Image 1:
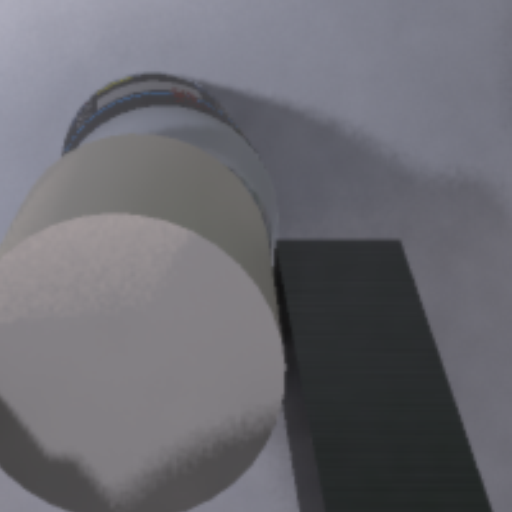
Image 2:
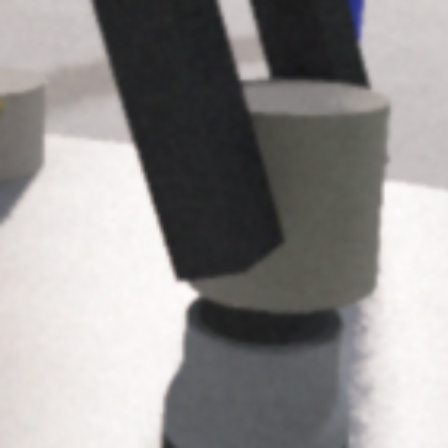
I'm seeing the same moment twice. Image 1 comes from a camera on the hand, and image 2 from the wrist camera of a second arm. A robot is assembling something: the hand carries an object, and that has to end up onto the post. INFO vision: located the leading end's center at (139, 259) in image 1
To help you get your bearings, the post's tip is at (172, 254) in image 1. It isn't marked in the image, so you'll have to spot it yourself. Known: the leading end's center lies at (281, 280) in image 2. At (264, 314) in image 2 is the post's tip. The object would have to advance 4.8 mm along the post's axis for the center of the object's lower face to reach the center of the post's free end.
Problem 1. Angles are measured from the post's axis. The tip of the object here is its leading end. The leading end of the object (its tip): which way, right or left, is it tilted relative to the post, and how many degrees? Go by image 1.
Right, 6°

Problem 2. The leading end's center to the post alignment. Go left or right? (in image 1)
right

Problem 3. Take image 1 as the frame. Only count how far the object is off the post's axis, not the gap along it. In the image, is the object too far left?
Yes

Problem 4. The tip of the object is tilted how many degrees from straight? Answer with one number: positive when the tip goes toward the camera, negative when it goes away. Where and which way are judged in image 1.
+4°

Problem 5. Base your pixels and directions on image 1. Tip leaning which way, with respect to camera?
Toward the camera.

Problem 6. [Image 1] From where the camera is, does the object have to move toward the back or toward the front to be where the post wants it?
back

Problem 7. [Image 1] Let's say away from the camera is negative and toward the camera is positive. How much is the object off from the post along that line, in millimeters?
+1 mm

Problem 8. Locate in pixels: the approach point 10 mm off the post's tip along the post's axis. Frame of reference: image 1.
(177, 276)

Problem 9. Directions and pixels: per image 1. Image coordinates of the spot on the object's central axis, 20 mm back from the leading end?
(127, 324)

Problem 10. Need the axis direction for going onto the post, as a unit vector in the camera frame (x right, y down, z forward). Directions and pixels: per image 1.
[-0.02, -0.09, 1.00]

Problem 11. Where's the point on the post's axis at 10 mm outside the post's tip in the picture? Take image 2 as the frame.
(268, 260)

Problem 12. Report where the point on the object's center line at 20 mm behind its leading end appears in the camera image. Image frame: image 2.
(286, 163)

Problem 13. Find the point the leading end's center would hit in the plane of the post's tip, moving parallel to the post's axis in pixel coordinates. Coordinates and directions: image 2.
(278, 306)

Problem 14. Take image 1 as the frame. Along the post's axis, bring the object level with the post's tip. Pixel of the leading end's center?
(138, 249)

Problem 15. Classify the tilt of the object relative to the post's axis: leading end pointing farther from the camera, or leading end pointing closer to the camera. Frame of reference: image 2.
closer

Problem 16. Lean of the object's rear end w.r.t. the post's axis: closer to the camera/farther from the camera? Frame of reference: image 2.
farther
